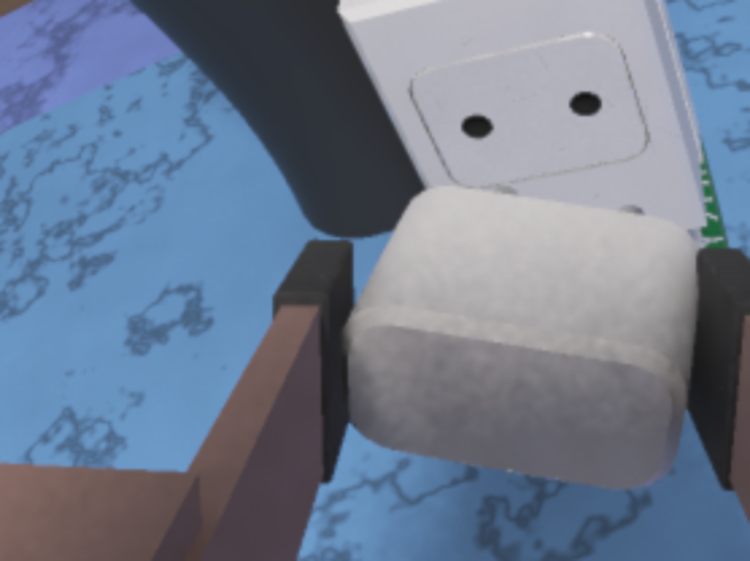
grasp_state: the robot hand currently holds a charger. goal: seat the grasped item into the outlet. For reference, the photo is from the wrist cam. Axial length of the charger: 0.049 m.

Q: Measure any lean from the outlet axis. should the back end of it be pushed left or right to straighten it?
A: right
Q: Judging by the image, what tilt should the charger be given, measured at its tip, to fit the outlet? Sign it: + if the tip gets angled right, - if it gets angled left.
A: -9°
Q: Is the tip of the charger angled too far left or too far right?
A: Too far right
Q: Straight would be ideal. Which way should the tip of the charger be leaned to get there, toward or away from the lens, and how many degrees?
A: Toward the lens, 16°
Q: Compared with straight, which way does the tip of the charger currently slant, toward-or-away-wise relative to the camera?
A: Away from the camera
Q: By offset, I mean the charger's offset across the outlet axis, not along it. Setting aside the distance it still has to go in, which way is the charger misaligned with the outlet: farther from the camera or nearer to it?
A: Nearer
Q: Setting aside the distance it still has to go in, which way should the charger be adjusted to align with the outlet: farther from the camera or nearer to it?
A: Farther
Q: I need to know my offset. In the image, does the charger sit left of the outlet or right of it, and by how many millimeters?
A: Right of it, 6 mm
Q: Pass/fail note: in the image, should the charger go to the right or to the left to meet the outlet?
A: To the left
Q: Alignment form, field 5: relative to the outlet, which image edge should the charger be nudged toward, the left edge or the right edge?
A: Left edge
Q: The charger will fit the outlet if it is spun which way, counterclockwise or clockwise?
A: counterclockwise
